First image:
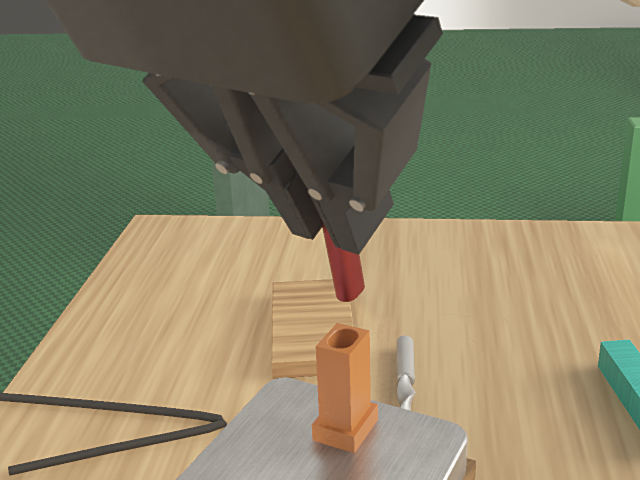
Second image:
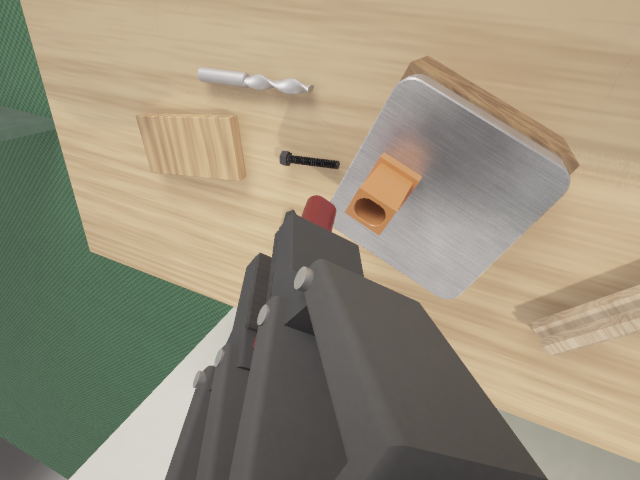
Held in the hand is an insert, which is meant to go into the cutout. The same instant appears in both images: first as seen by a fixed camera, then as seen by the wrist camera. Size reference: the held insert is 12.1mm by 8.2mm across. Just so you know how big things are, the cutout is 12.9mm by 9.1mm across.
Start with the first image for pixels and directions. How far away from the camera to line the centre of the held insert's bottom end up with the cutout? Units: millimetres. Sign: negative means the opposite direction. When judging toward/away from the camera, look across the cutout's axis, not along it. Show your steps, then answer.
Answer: The first image: leading end at (350,291), cutout at (343,338)
The second image: leading end at (321,207), cutout at (369,212)
Let g be the gap along the axis, d the offset away from the first image's camera, and s the offset to the right in the first image
s ≈ 3.1 mm
In the first image it looks 16.4 mm out along the axis: 0.84 g + 0.54 d = 16.4
In the second image it looks -15.7 mm across the axis (right is positive): -0.88 d - 0.47 s = -15.7
Solving: g = 9.1 mm, d = 16.2 mm
So: -16.2
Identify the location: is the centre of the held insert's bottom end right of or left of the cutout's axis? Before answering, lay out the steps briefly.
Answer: Leading end at (350,291), cutout at (343,338)
Gap along the axis ≈ 9.2 mm
Pushed straight in, it lands at (351,313)
Its miss has a component of 8.8 px right
Scale that way ≈ 2.82 px/mm
Offset = 8.8 / 2.82 = 3.1 mm
So: Right
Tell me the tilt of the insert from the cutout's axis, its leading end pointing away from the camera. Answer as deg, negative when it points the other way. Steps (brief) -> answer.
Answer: If it were straight, the insert would be seen about 61° from end-on
It's seen about 48° from end-on
Its tail end leans 61 - 48 = 13° closer to the camera, so its leading end points farther from the camera
So: 13
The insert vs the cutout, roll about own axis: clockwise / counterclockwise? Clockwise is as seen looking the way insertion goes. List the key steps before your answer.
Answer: Across its leading end, its midline runs from (342,288) to (358,295)
Matched to the cutout, that would run from (341,289) to (359,293)
So it's rolled about 11° clockwise
So: Clockwise
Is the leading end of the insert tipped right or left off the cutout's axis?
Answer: Right
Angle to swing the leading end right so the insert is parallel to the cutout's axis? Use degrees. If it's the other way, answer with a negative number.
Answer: -7
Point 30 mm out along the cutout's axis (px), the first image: (340,261)
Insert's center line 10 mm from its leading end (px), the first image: (346,271)
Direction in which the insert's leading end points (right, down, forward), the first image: [0.16, 0.77, 0.62]
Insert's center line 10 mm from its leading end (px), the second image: (317,221)
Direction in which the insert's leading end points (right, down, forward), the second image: [0.16, -0.59, 0.79]
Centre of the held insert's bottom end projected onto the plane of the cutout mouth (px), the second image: (330,198)
